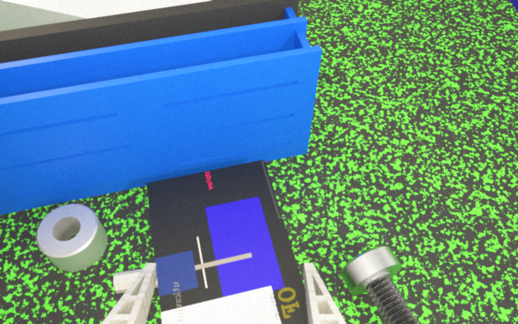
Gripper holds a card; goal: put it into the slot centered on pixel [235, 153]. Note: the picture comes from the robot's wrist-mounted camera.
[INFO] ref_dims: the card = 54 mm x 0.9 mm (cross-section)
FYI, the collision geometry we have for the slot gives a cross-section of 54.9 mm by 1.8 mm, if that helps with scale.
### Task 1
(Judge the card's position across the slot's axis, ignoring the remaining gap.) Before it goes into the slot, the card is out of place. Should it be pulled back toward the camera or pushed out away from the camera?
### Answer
Pushed out

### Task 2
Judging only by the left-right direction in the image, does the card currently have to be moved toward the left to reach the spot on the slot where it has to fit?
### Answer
No

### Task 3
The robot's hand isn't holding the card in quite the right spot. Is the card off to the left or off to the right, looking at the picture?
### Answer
It's off to the left.
